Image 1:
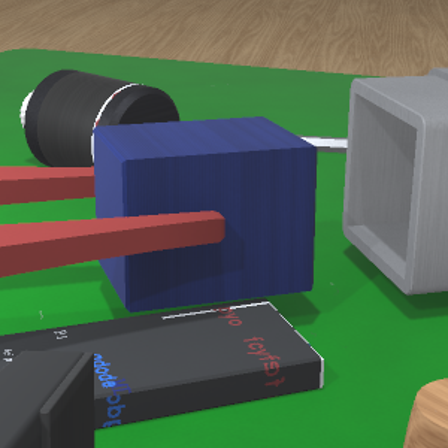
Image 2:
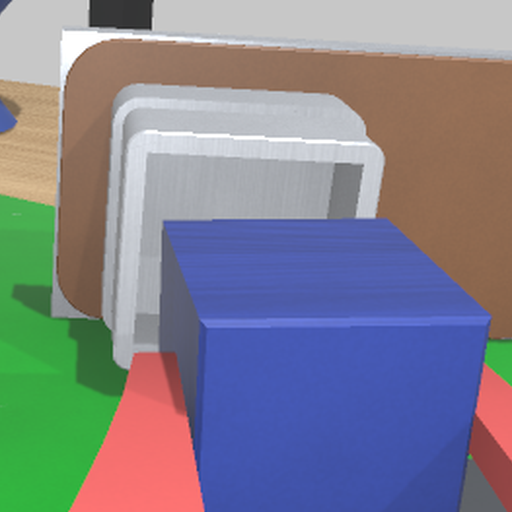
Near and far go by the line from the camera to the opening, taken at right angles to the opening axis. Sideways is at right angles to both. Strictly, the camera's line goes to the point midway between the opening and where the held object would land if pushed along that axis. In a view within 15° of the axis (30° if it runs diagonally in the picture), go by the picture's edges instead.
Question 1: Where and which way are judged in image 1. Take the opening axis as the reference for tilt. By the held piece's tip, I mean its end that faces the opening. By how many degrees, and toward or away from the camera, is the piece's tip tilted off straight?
3 degrees, away from the camera.
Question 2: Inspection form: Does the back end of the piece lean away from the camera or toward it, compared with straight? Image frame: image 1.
The back end leans 3° toward the camera.
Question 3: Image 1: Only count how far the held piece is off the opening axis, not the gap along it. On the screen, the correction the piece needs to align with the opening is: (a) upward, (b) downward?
(a) upward
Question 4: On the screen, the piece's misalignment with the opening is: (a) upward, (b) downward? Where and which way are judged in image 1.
(b) downward
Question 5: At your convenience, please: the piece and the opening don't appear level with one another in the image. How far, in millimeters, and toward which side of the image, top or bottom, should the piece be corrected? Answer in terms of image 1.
Toward the top, 2.9 mm
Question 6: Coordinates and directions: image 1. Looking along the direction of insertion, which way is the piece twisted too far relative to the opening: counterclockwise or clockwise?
counterclockwise
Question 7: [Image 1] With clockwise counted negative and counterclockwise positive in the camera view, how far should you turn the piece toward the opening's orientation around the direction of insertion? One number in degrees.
-3°
